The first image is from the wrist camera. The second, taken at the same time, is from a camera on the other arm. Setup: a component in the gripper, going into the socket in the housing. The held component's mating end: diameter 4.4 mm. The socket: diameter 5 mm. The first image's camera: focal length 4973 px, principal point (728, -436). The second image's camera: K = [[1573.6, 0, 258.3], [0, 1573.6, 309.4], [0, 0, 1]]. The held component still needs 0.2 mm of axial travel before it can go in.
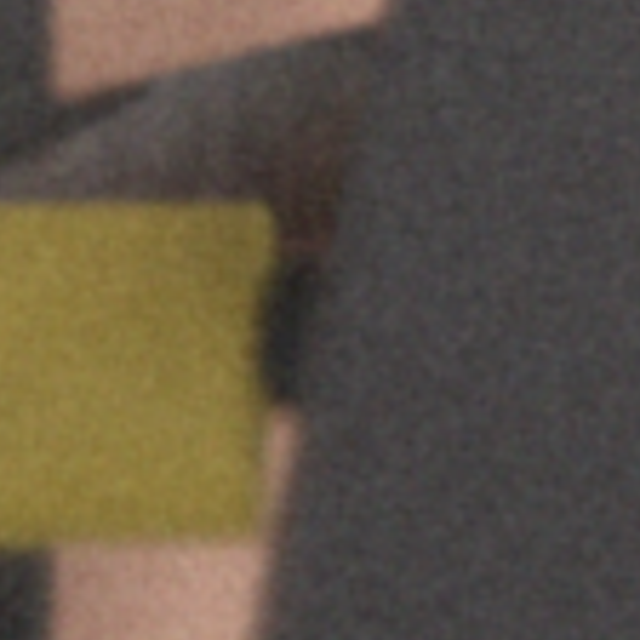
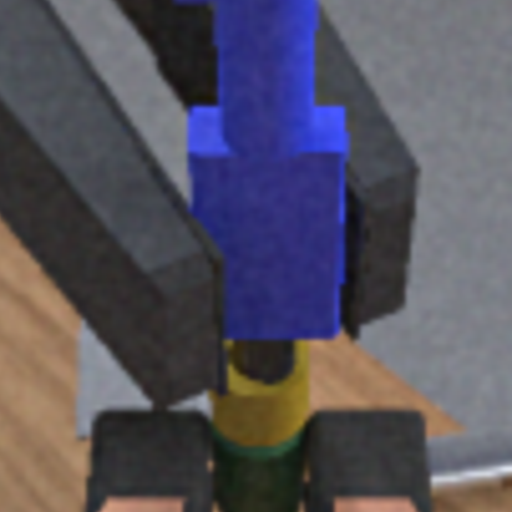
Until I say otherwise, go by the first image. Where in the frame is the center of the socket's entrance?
(259, 374)

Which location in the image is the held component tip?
(272, 332)

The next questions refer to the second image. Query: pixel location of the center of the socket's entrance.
(258, 355)

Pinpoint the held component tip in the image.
(269, 365)

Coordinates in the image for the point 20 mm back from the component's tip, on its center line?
(267, 200)

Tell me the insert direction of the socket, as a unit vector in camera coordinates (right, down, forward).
[0.00, 0.63, 0.78]

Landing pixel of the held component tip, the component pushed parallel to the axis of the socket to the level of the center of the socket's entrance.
(269, 366)

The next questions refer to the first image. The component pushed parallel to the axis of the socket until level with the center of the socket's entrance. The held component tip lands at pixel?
(264, 332)

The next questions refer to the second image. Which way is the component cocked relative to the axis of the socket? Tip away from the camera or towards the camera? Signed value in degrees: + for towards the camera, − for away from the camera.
1

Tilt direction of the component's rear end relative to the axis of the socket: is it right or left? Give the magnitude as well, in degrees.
1° left

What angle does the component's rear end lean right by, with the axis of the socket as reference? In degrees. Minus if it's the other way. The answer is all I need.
-1

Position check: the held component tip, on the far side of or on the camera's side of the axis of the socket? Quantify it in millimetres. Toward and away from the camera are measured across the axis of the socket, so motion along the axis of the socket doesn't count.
1 mm to the camera's side
